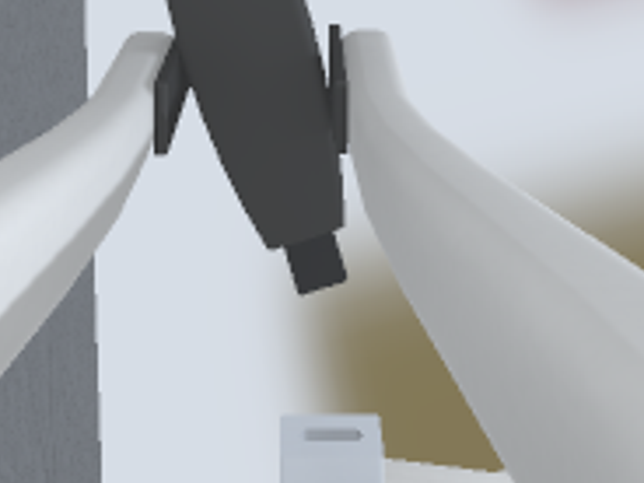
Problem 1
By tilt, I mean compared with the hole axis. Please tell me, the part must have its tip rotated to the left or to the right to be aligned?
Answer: To the left.
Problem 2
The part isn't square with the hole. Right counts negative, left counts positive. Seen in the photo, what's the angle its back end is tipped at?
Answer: 16.9°
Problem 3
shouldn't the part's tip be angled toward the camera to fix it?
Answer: no
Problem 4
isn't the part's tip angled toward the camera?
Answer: yes
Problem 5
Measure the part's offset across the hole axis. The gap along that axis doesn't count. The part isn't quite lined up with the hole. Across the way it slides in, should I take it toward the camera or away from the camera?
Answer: toward
